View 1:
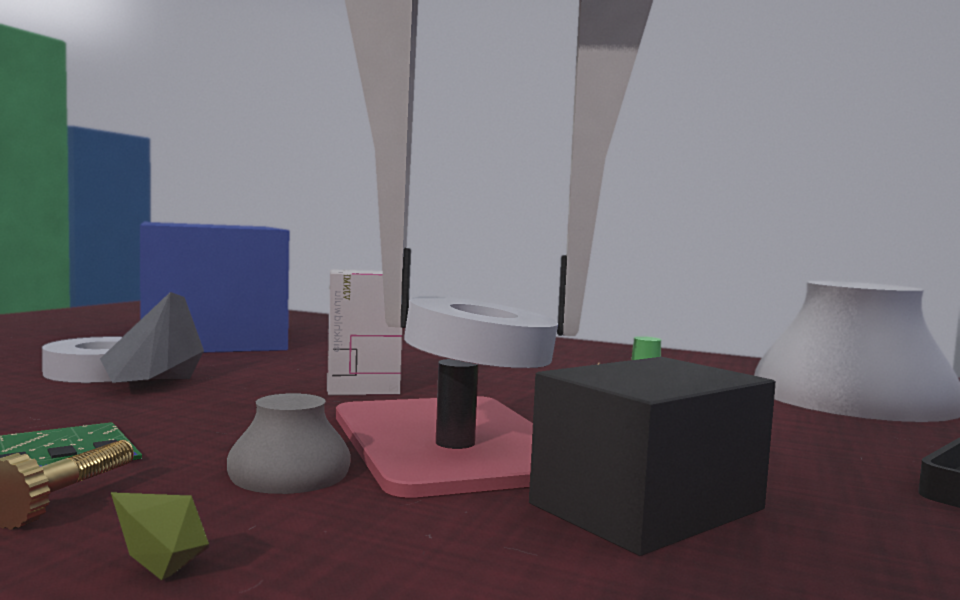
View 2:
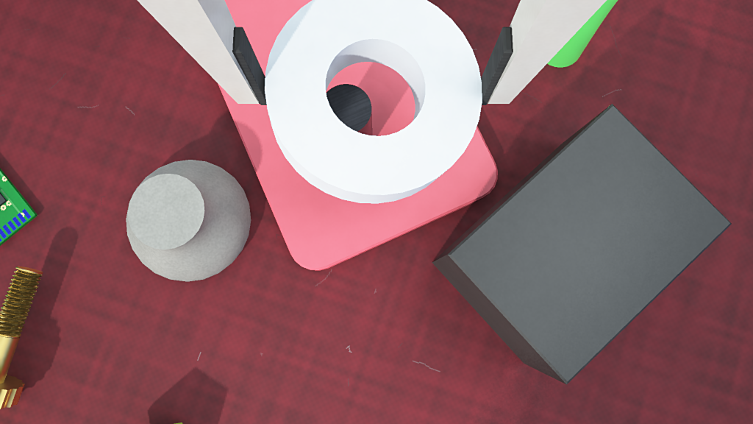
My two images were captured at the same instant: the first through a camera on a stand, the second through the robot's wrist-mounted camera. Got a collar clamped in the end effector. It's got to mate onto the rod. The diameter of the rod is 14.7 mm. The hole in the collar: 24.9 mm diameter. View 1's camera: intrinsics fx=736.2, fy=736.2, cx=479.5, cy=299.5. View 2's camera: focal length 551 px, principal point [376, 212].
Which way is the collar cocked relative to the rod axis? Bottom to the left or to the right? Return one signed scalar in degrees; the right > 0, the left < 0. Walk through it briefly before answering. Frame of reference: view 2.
Bottom at [369, 105]
10 mm back along its center line: [374, 92]
If it were straight, that would be at [369, 92]
The difference has a component of 4.5 px to the right
At about 3.94 px/mm, that's 4.5 / 3.94 = 1.1 mm
Its tail end leans asin(1.1 / 10) = 6° that way, so its bottom points to the left
So: -6

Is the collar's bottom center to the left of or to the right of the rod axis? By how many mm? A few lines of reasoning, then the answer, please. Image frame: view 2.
Bottom at [369, 105], rod at [345, 108]
Gap along the axis ≈ 5.5 mm
Pushed straight on, it lands at [370, 112]
Its miss has a component of 24.0 px to the right
Scale that way ≈ 3.55 px/mm
Offset = 24.0 / 3.55 = 6.8 mm
So: 6.8 mm right

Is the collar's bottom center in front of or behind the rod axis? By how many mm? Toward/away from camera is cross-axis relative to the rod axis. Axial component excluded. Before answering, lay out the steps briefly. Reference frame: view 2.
View 2: bottom at [369, 105], rod at [345, 108]
View 1: bottom at [477, 349], rod at [458, 362]
Let g be the gap along the axis, d the offset away from view 2's camera, and s the offset to the right in view 2
s ≈ 6.8 mm
In view 2 it looks -0.2 mm out along the axis: 0.32 g + 0.94 d - 0.06 s = -0.2
In view 1 it looks 5.1 mm out along the axis: 0.98 g + 0.19 d = 5.1
Solving: g = 5.5 mm, d = -1.7 mm
So: 1.7 mm in front

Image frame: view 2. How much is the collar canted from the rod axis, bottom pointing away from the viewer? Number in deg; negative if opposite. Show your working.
If it were straight, the collar would be seen about 19° from end-on
It's seen about 19° from end-on
Its tail end leans 19 - 19 = 0°
So: 0
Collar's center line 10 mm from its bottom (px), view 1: [482, 322]
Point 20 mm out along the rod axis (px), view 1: [460, 308]
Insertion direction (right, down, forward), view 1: [-0.04, 0.99, 0.10]
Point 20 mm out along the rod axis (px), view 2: [341, 82]
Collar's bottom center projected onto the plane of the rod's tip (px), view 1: [477, 364]
